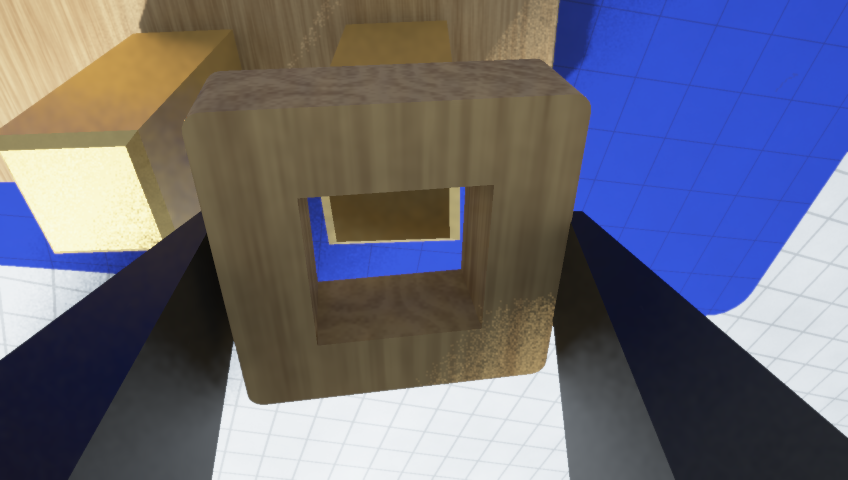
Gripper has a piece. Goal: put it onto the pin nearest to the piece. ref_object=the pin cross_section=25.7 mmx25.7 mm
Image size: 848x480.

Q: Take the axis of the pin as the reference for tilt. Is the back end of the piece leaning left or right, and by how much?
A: Right, 8°
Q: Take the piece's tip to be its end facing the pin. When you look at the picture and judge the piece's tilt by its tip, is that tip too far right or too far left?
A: The tip is too far left.
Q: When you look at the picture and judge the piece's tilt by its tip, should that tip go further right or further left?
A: The tip should go further right.
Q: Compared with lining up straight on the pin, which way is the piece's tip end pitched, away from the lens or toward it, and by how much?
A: Away from the lens, 4°
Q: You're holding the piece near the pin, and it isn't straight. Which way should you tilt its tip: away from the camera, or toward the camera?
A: toward
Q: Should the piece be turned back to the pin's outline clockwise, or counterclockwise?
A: counterclockwise
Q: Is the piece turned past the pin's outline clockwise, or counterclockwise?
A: clockwise
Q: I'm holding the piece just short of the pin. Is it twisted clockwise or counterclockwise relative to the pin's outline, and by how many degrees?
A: Clockwise, 3 degrees.
